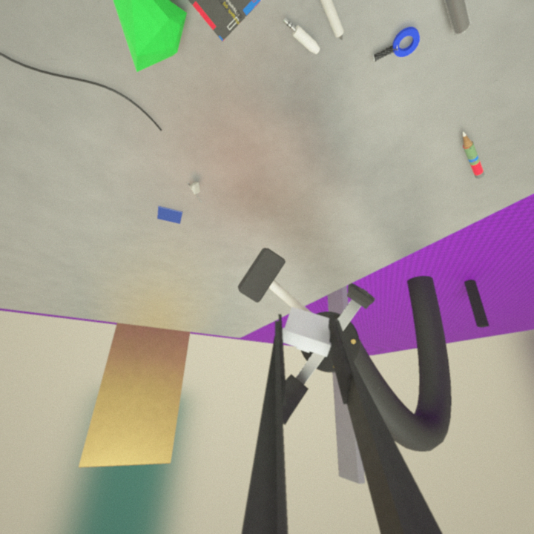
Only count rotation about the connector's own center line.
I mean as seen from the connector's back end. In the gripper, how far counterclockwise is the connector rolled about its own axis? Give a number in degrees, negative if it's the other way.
-15.4
